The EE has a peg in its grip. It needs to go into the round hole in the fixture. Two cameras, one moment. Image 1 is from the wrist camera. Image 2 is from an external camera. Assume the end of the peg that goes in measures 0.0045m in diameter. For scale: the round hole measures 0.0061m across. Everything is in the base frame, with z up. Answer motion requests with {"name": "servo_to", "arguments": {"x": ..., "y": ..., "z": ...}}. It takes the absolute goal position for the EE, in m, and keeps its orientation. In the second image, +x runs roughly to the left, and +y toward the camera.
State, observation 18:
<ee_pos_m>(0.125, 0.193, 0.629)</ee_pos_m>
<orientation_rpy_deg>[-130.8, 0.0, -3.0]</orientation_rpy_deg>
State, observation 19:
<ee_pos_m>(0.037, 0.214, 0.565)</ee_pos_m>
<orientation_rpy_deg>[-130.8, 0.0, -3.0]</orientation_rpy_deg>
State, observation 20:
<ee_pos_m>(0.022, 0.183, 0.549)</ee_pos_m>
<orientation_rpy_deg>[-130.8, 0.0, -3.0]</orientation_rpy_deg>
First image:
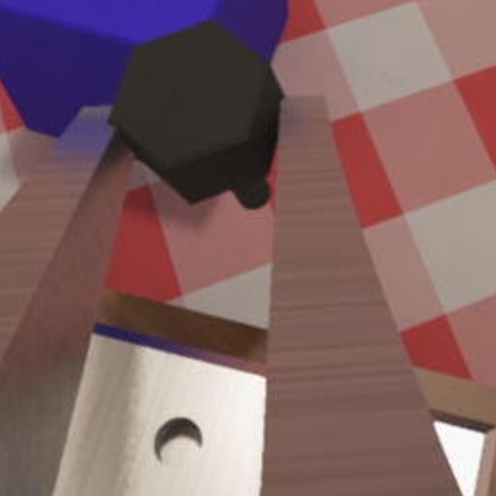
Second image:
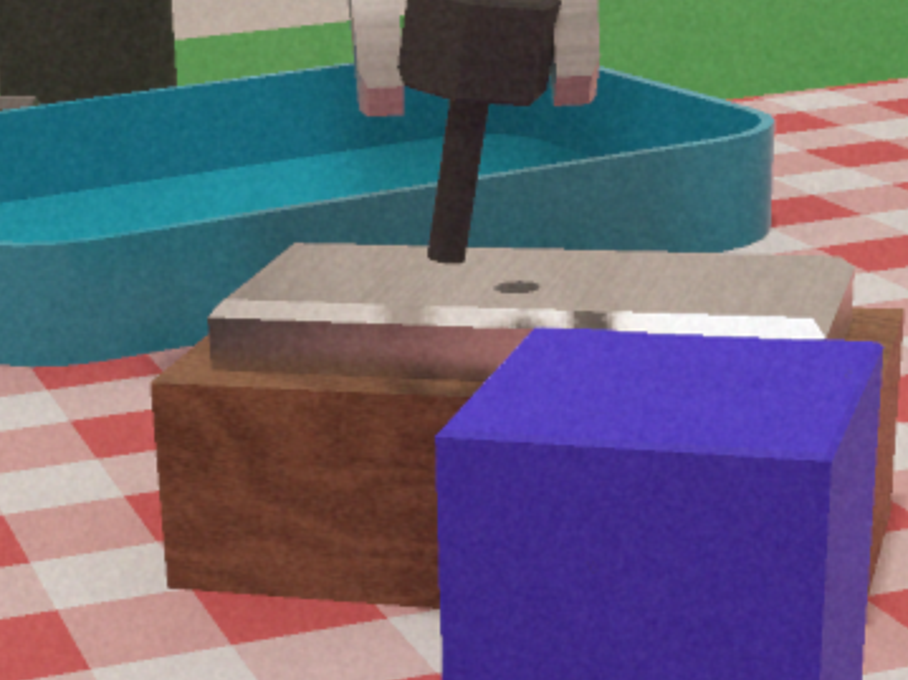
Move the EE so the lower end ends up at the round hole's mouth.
{"name": "servo_to", "arguments": {"x": 0.010, "y": 0.156, "z": 0.538}}

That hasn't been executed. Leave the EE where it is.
{"name": "servo_to", "arguments": {"x": 0.022, "y": 0.183, "z": 0.549}}
